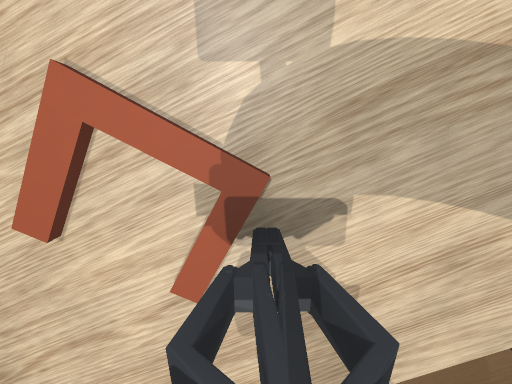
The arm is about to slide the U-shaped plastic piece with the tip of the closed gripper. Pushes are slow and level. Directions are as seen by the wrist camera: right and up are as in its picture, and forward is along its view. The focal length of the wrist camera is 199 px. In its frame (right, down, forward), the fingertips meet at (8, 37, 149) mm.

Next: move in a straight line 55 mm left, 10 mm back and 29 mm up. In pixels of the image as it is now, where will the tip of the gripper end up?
(187, 204)

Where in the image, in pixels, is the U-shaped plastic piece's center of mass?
(148, 185)

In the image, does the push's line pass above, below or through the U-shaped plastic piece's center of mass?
Through it

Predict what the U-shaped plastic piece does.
It slides along with almost no turn.
